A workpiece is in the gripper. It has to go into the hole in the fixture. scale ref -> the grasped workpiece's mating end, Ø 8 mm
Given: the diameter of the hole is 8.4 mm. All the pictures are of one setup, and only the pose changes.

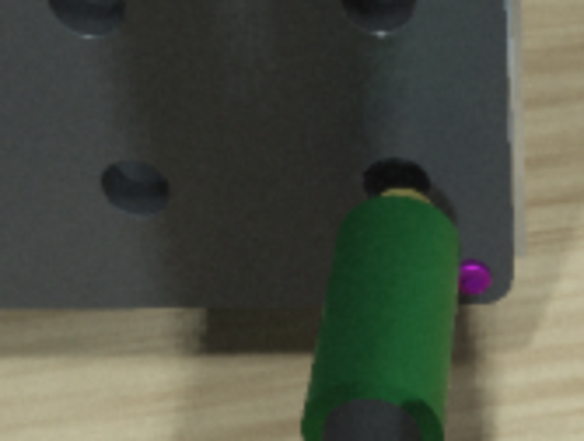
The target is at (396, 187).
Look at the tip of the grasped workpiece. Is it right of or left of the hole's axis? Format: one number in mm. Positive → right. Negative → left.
1

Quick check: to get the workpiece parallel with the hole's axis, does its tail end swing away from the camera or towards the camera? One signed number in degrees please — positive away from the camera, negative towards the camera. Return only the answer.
2

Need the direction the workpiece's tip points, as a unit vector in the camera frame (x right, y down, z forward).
[0.02, -0.72, 0.69]

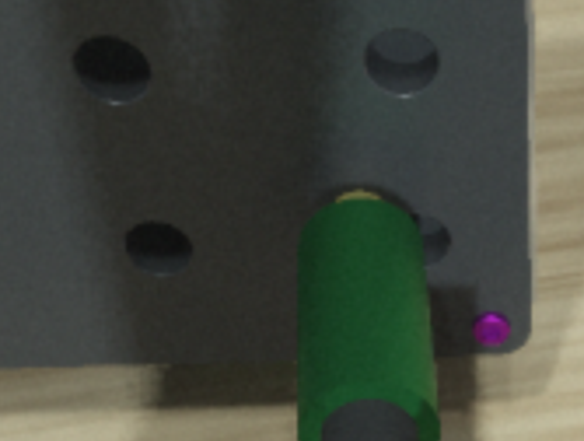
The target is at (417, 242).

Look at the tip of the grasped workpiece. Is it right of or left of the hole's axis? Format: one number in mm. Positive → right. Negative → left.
-7

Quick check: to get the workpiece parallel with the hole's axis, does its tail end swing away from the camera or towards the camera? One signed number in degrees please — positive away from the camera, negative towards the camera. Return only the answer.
3

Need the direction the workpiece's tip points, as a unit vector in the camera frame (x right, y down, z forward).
[-0.11, -0.71, 0.69]

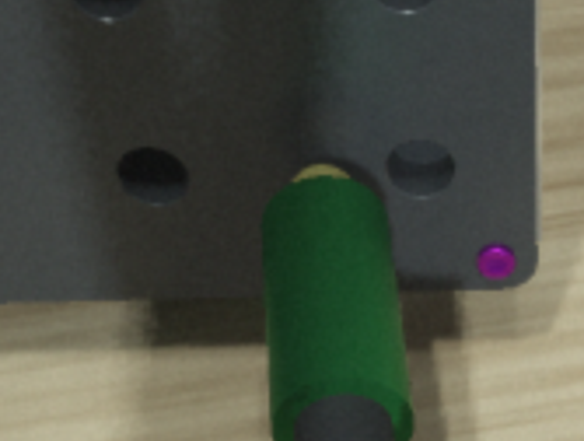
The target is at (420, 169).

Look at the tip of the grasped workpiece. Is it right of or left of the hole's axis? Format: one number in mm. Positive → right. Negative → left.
-12

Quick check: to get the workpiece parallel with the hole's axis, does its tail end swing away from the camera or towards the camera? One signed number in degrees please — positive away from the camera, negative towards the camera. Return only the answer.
-1

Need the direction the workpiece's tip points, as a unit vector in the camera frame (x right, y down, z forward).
[-0.15, -0.76, 0.63]

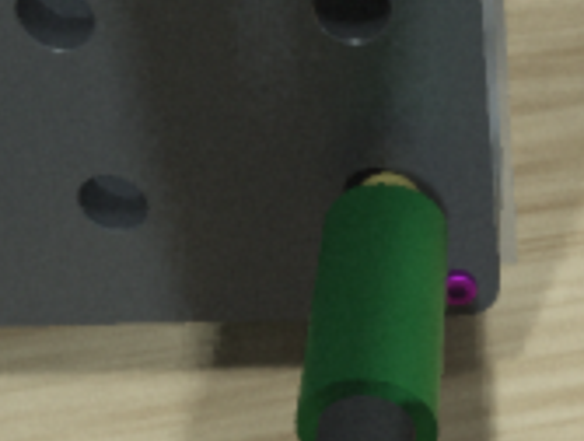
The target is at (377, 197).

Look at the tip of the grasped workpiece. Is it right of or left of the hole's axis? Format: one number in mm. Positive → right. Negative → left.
1

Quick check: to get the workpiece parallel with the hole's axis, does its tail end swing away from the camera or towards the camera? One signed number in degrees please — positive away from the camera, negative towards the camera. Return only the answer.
0

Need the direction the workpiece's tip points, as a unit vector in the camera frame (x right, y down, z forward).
[0.00, -0.75, 0.66]
